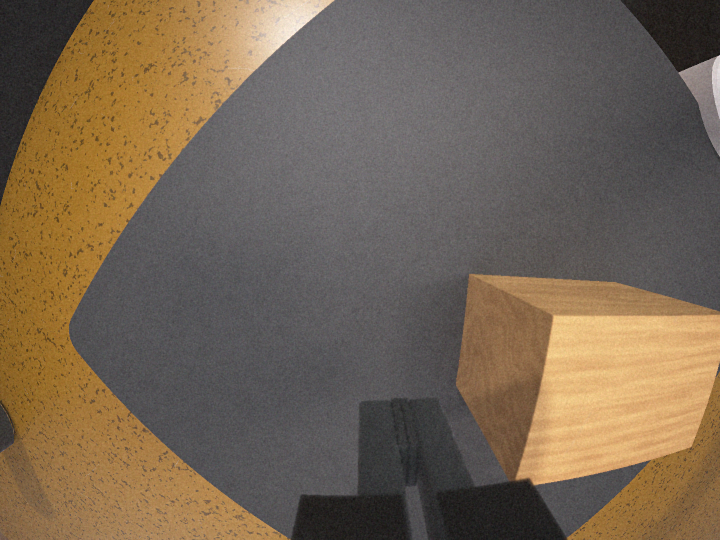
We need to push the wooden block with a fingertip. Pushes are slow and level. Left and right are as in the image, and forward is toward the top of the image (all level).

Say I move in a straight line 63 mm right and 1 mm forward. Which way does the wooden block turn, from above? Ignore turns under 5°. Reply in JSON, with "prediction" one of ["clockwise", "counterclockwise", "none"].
{"prediction": "none"}

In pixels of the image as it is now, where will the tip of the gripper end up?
(575, 398)

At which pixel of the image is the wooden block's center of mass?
(584, 359)

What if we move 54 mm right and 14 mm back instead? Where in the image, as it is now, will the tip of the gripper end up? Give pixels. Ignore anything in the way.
(546, 438)

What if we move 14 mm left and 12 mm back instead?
(353, 448)
